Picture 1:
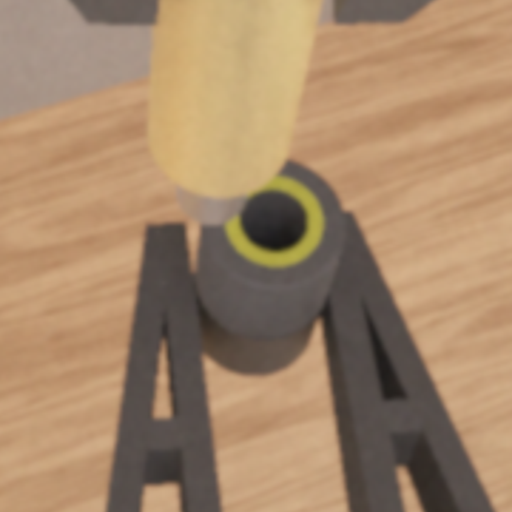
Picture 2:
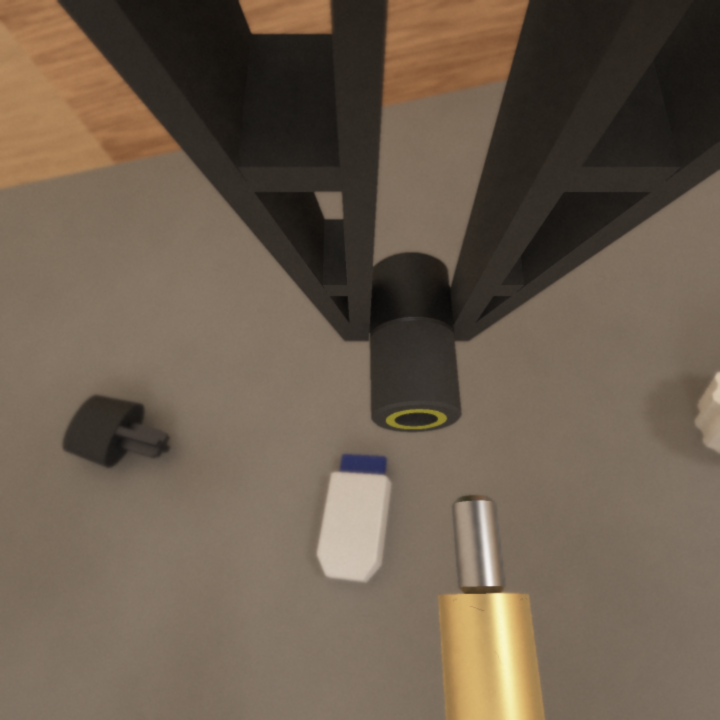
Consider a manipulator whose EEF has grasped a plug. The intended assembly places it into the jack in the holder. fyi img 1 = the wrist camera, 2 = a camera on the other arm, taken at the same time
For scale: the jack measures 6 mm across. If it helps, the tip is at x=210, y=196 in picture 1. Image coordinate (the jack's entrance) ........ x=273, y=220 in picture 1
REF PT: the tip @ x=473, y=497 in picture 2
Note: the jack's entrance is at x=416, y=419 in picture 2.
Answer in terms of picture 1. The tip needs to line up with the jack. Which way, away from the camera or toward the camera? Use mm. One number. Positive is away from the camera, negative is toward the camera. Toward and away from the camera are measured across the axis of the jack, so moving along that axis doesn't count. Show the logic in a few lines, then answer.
Picture 1: tip at x=210, y=196, jack at x=273, y=220
Picture 2: tip at x=473, y=497, jack at x=416, y=419
Let g be the gap along the axis, d the offset away from picture 1's camera, and s the offset to the right in picture 1
s ≈ -5.4 mm
In picture 1 it looks 0.7 mm out along the axis: 0.41 g + 0.91 d + 0.05 s = 0.7
In picture 2 it looks 10.0 mm out along the axis: 0.95 g + 0.3 d - 0.12 s = 10.0
Solving: g = 11.1 mm, d = -3.9 mm
=> 3.9

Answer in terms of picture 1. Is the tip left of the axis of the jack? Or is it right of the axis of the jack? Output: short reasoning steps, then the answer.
Tip at x=210, y=196, jack at x=273, y=220
Gap along the axis ≈ 11.1 mm
Pushed straight in, it lands at x=203, y=251
Its miss has a component of 63.7 px left
Scale that way ≈ 11.84 px/mm
Offset = 63.7 / 11.84 = 5.4 mm
=> left

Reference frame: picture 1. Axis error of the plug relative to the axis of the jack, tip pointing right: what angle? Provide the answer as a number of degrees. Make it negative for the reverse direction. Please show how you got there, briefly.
Tip at x=210, y=196
20 mm back along its center line: x=227, y=71
If it were straight, that would be at x=227, y=71
The difference has a component of 0.0 px left
At about 15.08 px/mm, that's 0.0 / 15.08 = 0.0 mm
Its back end leans asin(0.0 / 20) = 0° that way
=> 0
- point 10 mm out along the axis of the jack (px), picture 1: x=285, y=169
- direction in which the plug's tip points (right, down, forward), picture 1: [0.00, 0.50, 0.87]
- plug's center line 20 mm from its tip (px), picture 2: x=491, y=685
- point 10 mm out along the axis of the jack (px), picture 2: x=420, y=493
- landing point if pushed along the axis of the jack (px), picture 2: x=465, y=413

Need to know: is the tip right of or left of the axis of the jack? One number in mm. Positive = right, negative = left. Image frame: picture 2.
6.6

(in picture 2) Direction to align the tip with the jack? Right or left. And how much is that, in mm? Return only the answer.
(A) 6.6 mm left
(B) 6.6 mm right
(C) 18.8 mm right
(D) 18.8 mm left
A
